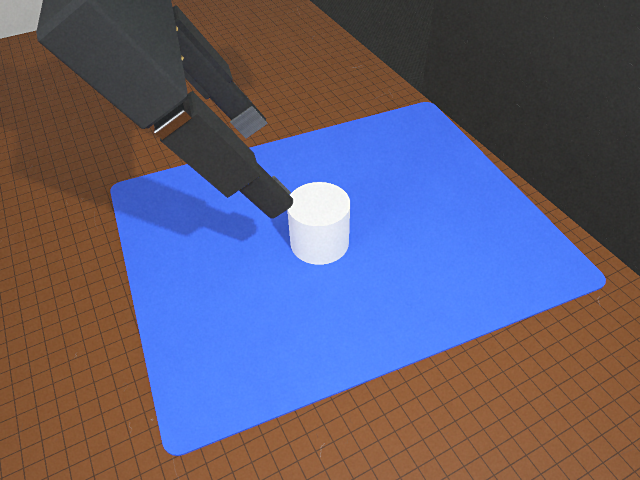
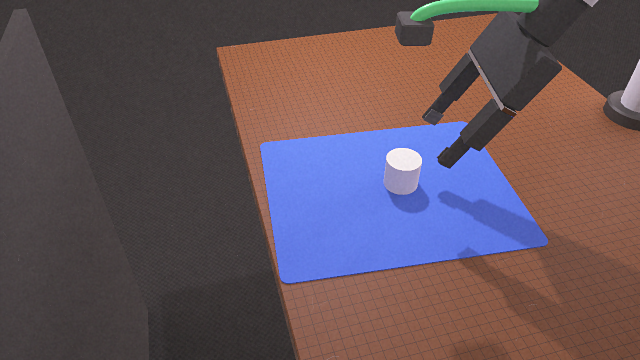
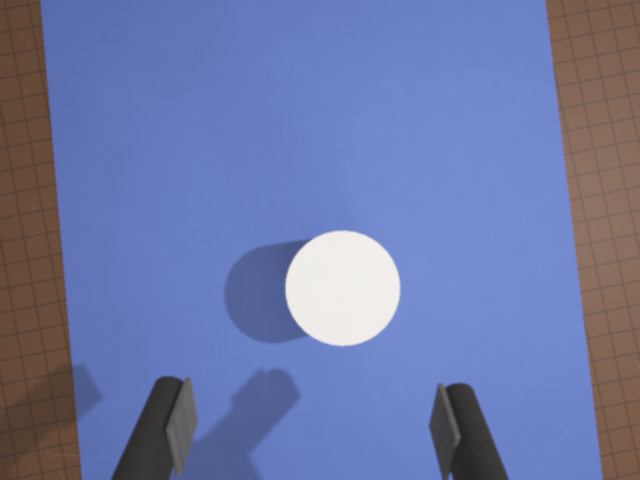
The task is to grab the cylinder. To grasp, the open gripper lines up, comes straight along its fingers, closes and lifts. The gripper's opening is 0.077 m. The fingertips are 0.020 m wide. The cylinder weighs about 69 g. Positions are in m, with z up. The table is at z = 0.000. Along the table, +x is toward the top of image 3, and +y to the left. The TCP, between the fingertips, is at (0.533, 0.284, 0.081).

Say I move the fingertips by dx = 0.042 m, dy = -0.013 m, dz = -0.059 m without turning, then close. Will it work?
Yes.
